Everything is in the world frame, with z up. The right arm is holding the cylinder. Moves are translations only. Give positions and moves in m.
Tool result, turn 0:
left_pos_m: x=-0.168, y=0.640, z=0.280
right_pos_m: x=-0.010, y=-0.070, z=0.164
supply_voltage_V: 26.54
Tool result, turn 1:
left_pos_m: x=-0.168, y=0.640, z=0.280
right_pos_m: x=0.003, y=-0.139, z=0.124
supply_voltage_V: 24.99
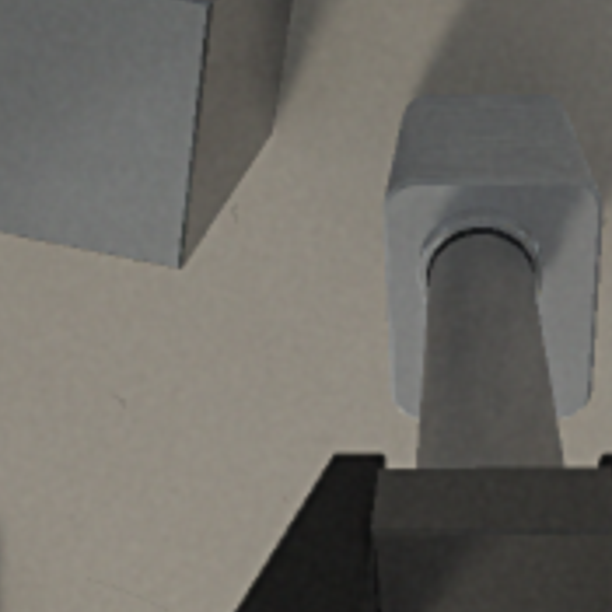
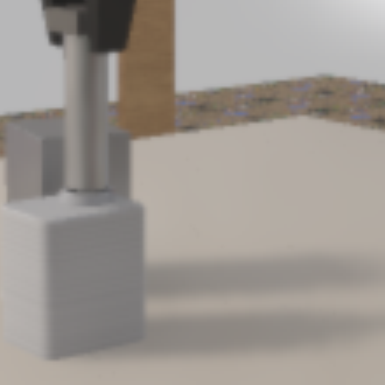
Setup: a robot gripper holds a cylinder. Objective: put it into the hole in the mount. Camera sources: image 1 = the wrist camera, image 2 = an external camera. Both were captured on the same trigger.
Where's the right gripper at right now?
x=0.003, y=-0.139, z=0.124
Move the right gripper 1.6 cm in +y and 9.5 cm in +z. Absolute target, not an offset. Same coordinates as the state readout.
x=0.003, y=-0.123, z=0.219
